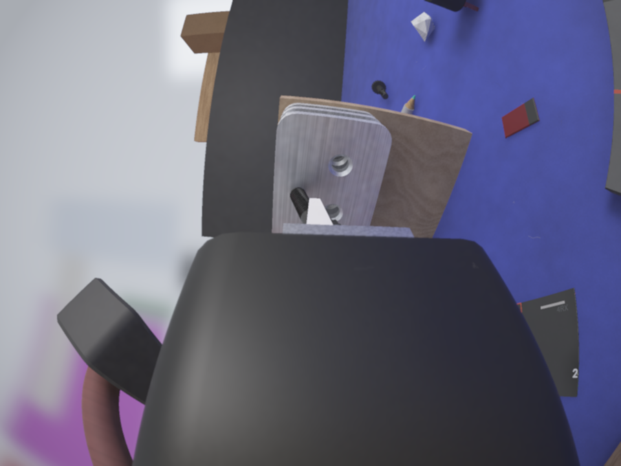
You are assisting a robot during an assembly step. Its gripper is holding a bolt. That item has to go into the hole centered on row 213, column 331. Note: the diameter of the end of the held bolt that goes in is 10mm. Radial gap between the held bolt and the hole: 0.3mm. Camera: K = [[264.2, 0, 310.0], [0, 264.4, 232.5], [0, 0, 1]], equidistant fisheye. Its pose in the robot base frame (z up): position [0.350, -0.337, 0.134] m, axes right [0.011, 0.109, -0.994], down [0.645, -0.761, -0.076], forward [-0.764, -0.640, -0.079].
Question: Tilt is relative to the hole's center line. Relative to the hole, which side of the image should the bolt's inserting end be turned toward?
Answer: Right

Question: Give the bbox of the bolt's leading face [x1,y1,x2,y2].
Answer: [289, 186, 304, 200]

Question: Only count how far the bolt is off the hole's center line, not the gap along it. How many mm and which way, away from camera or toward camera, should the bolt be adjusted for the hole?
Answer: 16.8 mm away from the camera.

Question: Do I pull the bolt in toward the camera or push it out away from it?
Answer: Push it out away from the camera, 16.8 mm.

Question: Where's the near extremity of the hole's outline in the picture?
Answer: (331, 206)

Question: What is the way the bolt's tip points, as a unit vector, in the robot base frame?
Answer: [-0.96, -0.05, 0.28]

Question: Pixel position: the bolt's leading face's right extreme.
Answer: (304, 192)

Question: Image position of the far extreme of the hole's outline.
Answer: (332, 220)

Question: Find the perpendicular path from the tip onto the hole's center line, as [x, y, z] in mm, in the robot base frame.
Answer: [0.6, -13.0, -23.7]

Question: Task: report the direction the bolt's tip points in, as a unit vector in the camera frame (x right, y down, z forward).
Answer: [-0.29, -0.60, 0.74]

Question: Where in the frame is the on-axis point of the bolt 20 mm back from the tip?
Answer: (306, 211)

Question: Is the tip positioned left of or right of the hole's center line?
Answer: left

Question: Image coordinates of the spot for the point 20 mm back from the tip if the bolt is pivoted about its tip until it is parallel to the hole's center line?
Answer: (296, 211)

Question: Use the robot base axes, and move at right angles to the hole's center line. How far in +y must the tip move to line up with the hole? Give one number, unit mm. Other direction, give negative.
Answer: -13.0

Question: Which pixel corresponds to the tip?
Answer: (297, 193)

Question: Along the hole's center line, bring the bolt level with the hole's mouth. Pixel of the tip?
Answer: (297, 192)

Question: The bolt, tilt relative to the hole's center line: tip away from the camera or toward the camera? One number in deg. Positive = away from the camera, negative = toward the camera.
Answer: -3
